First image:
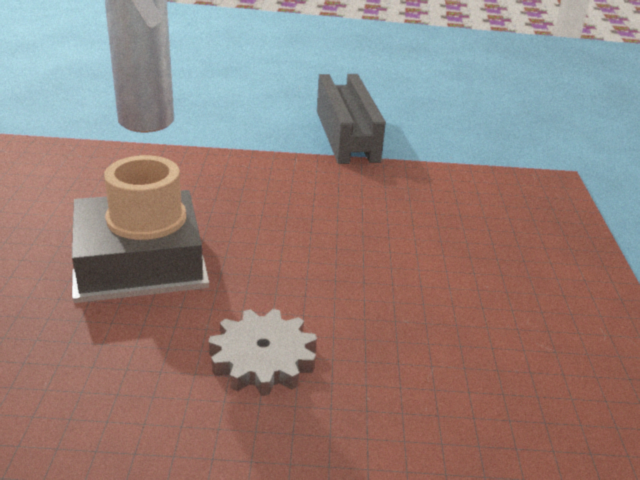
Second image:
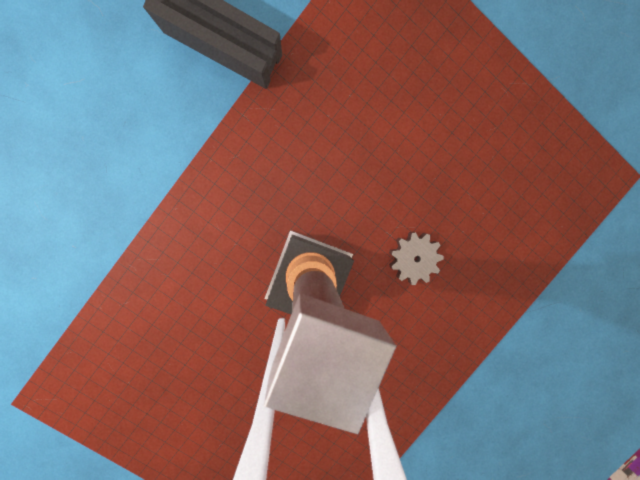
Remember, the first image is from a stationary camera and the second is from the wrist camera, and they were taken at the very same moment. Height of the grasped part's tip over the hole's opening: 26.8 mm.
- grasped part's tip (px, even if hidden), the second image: (314,290)
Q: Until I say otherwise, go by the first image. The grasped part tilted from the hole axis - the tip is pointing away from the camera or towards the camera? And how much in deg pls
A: 0.0 degrees
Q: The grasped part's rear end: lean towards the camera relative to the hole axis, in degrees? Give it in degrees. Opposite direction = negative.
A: 0.0
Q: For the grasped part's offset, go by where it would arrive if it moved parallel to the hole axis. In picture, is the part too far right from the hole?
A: Yes
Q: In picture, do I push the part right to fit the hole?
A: No
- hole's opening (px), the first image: (142,171)
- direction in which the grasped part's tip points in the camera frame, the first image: [-0.05, 0.83, 0.55]
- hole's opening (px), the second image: (312,285)
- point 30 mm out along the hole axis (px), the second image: (314,298)
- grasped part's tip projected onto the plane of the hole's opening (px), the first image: (150,169)
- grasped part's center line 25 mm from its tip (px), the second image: (316,303)
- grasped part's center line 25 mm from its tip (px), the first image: (142,75)
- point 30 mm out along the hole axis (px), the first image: (137,118)
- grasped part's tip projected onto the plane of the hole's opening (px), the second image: (312,279)
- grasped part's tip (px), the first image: (146,122)
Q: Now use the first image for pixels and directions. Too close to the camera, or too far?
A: Too far.
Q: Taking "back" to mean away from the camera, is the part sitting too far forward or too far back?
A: too far back
